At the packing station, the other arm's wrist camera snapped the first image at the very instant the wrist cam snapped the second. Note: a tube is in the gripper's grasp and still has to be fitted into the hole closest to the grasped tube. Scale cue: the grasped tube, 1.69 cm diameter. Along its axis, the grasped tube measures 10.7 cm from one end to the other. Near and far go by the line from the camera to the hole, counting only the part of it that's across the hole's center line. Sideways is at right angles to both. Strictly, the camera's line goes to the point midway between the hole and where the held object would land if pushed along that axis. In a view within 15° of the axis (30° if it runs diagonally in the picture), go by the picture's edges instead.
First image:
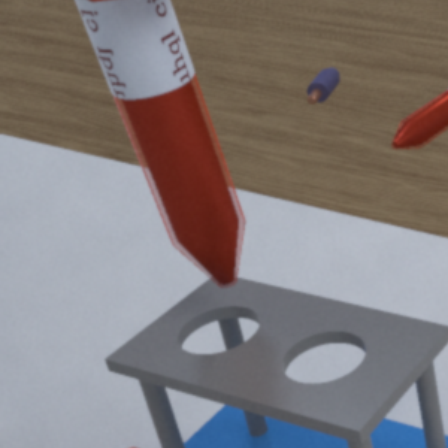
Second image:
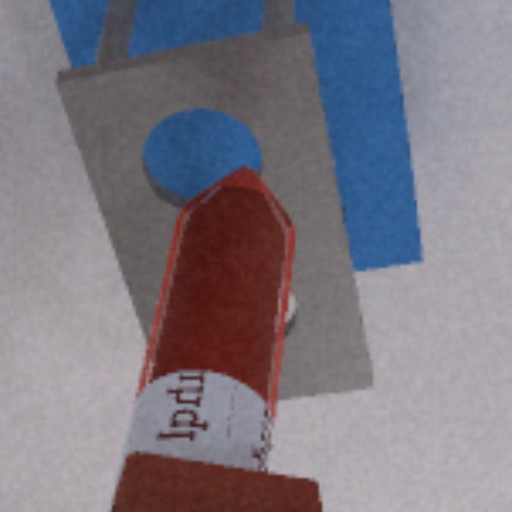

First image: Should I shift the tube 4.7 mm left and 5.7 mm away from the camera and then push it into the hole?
No. That move goes the wrong way. Tilt the tube's tail end 4° right, pivoting on its tip. Move the tube 4.7 mm left and 5.7 mm towards the camera. Then guide it straight in.
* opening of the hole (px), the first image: [219, 329]
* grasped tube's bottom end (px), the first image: [228, 283]
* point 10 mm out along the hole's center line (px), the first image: [209, 294]
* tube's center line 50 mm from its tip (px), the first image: [158, 96]
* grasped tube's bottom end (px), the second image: [244, 179]
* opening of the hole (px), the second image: [201, 162]
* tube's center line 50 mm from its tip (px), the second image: [205, 405]
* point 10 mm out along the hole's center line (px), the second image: [198, 200]
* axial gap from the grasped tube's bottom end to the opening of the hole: 8.3 mm
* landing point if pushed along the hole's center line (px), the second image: [246, 147]
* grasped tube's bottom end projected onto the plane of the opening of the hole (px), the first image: [235, 311]
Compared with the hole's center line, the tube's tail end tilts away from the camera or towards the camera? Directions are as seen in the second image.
towards
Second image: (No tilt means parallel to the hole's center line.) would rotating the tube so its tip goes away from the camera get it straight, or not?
no
